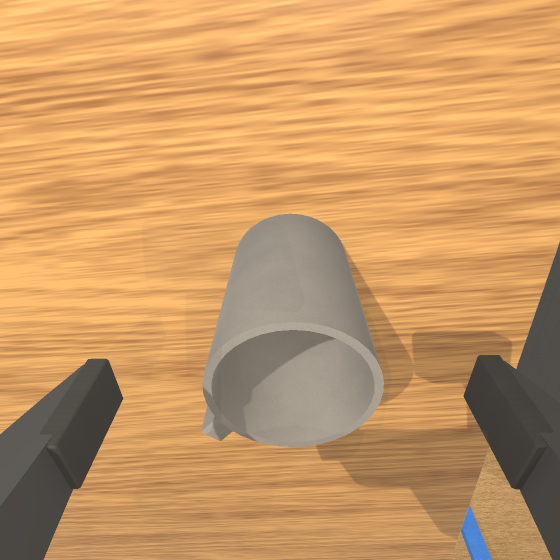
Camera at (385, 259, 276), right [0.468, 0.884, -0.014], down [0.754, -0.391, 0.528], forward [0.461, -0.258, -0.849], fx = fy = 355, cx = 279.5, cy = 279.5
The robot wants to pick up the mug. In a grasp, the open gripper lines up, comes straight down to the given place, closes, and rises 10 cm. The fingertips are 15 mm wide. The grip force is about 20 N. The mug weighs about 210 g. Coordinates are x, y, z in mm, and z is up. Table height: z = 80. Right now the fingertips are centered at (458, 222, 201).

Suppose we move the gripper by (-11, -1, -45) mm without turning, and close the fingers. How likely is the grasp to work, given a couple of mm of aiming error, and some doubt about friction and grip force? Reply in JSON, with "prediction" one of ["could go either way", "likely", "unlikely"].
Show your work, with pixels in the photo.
Open fingertips: (142, 275) and (410, 271)
Their height above the table: 76 mm
Way in: clear.
The fingers overlap it by 25 mm from their tips.
They meet a corner or a slope.
That's too steep for friction to hold.
Answer: {"prediction": "unlikely"}

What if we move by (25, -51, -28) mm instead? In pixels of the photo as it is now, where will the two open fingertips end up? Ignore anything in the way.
(93, 403) and (334, 402)

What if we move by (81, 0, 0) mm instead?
(250, 502) and (514, 502)
